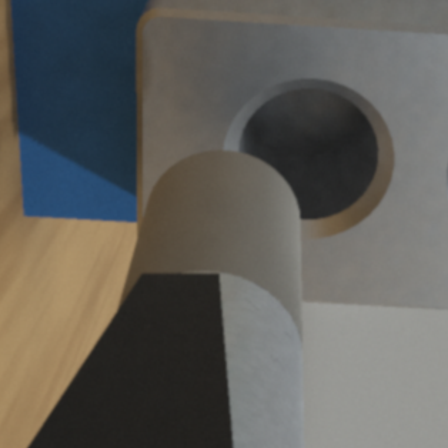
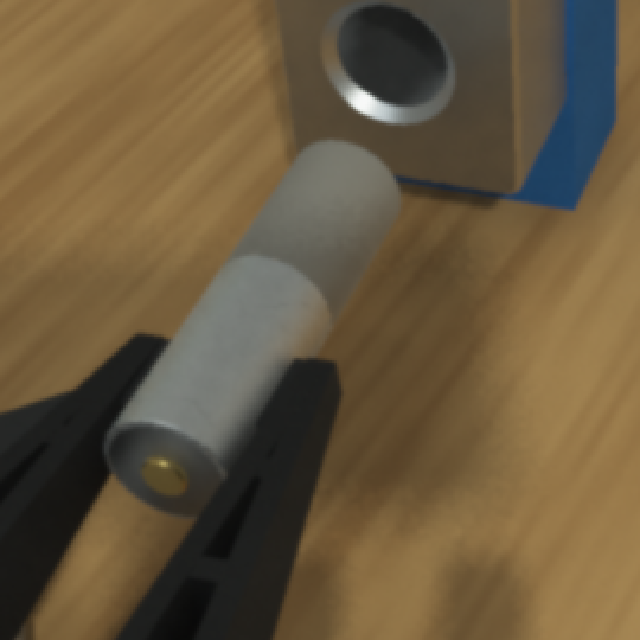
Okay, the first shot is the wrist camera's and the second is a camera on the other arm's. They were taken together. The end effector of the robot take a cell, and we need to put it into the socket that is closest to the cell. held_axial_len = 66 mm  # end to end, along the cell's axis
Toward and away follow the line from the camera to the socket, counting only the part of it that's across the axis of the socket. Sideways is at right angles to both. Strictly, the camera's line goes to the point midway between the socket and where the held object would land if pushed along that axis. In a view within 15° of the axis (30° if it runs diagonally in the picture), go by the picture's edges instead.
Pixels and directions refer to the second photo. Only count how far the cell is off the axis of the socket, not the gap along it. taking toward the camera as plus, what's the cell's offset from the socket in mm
-9.0 mm
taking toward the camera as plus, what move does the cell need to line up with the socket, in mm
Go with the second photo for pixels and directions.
+9.0 mm
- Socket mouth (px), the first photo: (308, 161)
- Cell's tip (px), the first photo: (223, 221)
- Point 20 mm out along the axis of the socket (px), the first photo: (310, 225)
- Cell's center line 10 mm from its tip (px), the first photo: (218, 259)
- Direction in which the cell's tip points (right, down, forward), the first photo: [0.00, -0.48, 0.88]
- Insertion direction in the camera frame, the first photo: [0.00, -0.48, 0.88]
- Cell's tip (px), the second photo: (347, 187)
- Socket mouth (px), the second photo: (387, 63)
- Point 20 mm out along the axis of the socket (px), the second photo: (342, 131)
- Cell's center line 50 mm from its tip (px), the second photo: (214, 396)
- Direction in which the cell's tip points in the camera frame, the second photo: [0.28, -0.64, 0.71]
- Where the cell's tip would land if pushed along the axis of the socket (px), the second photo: (392, 117)
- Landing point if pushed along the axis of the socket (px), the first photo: (231, 156)
